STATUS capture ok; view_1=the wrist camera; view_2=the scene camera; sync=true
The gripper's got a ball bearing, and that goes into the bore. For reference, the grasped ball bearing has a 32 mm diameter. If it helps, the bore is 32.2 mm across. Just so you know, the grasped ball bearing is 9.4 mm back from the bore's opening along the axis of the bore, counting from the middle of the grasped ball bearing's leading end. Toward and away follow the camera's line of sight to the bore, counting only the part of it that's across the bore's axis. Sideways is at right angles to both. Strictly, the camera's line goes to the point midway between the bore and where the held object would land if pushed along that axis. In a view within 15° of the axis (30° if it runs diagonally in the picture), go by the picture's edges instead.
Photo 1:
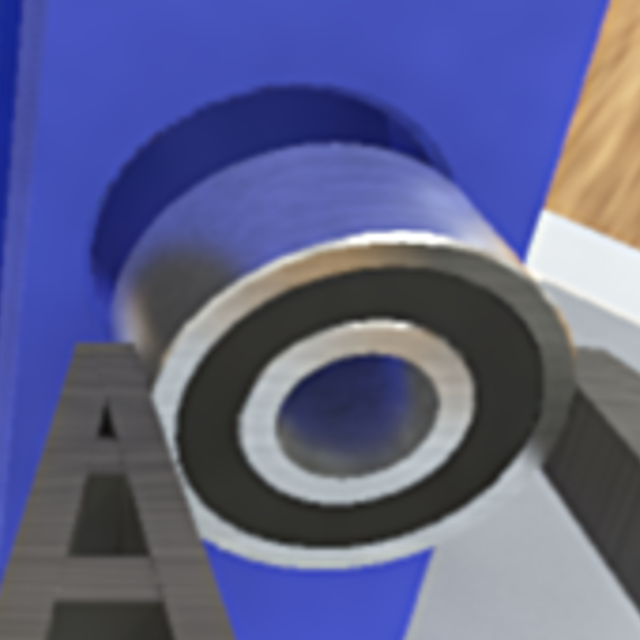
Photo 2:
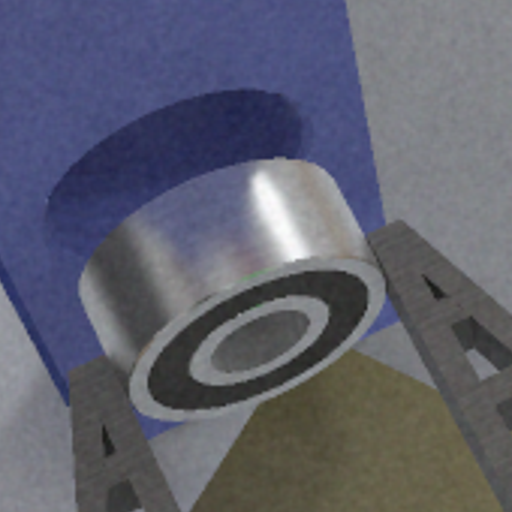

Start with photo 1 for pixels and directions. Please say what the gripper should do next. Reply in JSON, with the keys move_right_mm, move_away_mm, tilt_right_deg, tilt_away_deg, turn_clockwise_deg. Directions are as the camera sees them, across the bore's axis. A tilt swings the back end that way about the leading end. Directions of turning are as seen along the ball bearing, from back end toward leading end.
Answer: {"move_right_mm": 0.1, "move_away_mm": 0.0, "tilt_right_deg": 0, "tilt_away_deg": 0, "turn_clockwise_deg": 0}
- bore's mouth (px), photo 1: (268,252)
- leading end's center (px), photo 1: (299,311)
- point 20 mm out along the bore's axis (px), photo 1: (342,389)
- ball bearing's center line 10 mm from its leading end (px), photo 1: (338,384)
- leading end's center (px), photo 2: (211,244)
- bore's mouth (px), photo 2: (180,182)
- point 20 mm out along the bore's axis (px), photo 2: (249,317)
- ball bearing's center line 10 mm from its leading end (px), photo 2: (246,313)
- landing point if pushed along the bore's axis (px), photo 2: (179,182)
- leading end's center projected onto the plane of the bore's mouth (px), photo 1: (267,252)
